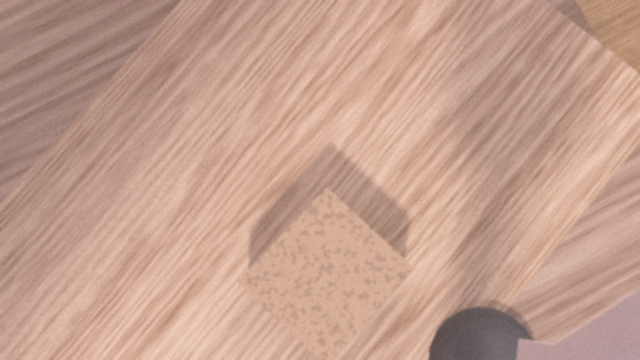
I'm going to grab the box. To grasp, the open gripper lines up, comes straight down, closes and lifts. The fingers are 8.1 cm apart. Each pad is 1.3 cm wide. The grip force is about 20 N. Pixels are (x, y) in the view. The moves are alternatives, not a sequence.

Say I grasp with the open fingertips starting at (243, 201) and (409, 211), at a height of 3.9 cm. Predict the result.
It slips out as the fingers close.

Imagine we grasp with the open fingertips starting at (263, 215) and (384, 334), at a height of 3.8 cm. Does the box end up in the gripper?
Yes.

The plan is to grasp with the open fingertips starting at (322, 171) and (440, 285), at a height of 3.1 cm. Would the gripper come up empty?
Yes.

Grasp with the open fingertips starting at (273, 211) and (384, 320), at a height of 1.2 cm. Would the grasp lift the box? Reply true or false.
true

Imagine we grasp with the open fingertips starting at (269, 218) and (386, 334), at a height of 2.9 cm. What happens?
It's held firmly, and lifts cleanly.
